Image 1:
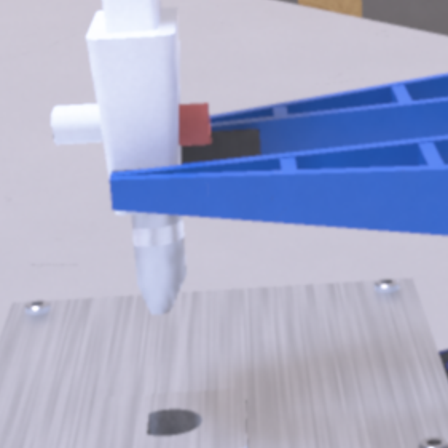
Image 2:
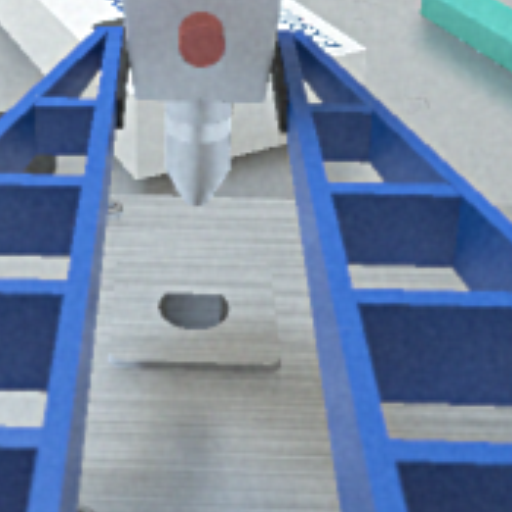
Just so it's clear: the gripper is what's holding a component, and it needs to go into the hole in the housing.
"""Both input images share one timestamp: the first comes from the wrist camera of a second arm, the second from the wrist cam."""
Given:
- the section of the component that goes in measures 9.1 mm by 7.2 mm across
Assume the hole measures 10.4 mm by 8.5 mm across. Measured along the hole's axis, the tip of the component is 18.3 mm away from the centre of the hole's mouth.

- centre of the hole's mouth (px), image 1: (168, 422)
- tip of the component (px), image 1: (159, 310)
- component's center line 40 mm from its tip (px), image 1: (136, 43)
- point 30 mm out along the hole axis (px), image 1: (152, 235)
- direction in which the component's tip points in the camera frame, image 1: [0.05, 0.93, 0.36]
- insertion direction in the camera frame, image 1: [0.05, 0.93, 0.36]
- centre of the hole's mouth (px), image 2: (193, 307)
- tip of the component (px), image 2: (196, 198)
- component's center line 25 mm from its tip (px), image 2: (200, 37)
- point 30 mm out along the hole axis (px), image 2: (198, 125)
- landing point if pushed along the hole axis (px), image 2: (193, 307)
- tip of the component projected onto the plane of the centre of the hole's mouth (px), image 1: (168, 422)
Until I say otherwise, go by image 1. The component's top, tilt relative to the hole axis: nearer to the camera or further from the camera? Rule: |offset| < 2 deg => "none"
none
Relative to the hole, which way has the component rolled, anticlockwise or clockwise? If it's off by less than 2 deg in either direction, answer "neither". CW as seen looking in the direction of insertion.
neither
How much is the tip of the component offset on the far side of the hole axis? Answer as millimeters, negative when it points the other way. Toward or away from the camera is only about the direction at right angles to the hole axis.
0.0
